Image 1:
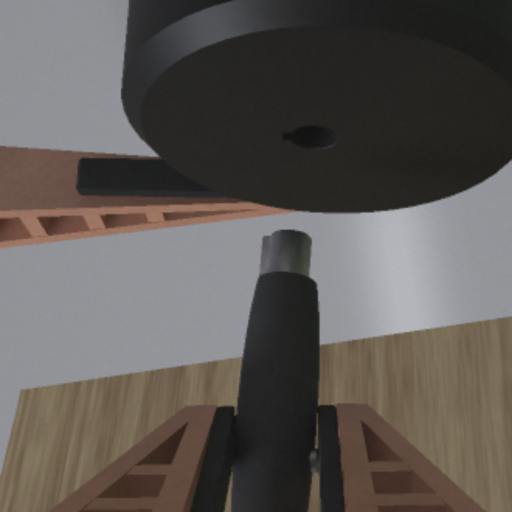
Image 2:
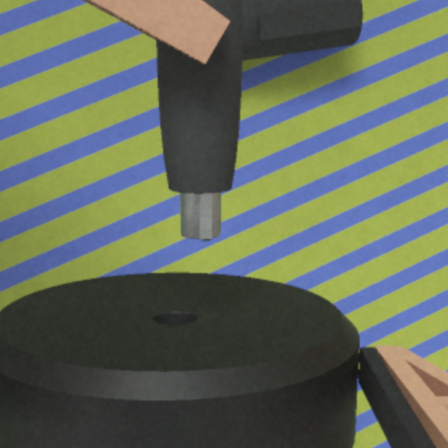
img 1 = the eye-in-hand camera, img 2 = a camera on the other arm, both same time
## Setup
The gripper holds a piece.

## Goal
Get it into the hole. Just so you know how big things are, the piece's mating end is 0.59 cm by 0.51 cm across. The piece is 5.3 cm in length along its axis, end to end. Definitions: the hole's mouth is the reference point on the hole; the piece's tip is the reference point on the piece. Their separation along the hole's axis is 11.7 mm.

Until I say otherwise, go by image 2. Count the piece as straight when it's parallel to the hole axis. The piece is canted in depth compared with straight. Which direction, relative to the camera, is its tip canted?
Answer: Away from the camera

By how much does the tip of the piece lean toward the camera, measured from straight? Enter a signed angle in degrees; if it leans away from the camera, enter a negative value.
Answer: -2°

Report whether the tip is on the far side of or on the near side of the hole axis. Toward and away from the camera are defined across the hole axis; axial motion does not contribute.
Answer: Near side

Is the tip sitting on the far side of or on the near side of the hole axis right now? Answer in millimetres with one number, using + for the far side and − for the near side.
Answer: -2.5

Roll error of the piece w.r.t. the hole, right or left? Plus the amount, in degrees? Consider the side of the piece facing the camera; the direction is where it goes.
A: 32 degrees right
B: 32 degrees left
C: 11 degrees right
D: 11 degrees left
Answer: C

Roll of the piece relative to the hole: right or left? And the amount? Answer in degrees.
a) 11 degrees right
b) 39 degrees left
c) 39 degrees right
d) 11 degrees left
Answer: a

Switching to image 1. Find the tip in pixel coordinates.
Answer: (291, 237)

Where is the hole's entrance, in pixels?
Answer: (313, 137)

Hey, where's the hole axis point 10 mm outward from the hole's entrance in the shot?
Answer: (311, 213)

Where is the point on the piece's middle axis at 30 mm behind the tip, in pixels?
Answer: (271, 483)

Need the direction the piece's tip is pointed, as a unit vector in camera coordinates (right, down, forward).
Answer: [0.06, -0.95, 0.29]

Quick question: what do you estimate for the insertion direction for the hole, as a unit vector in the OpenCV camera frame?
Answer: [0.02, -0.96, 0.29]

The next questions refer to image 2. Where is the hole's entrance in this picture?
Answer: (175, 318)

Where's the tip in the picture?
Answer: (200, 234)

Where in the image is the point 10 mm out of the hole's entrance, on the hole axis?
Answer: (174, 243)

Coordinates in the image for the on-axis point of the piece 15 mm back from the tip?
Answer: (200, 113)

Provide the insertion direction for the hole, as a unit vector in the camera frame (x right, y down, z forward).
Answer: [-0.01, 0.96, 0.27]

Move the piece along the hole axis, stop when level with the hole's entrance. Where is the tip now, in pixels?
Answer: (201, 323)

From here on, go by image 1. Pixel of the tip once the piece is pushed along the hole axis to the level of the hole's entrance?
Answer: (294, 150)
